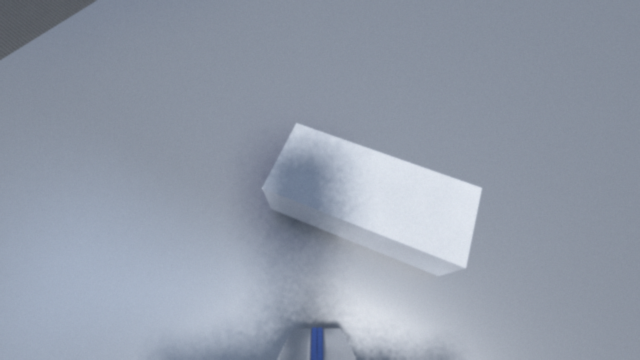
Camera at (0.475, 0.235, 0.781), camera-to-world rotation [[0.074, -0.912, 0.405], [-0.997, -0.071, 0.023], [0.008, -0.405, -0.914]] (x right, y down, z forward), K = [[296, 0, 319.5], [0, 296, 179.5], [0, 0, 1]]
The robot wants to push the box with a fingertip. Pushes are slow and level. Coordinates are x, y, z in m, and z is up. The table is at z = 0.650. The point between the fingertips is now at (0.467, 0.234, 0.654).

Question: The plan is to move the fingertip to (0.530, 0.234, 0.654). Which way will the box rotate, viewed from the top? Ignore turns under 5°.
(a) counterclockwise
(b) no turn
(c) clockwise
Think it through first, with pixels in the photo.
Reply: The push goes from (317, 334) to (328, 182).
In the photo, it goes mostly up.
The center of mass is at (367, 199). Projected to the push's height, it's at (364, 205).
The push's line passes left of the center of mass.
Pushing up, left of the center of mass, turns it clockwise.
Answer: c
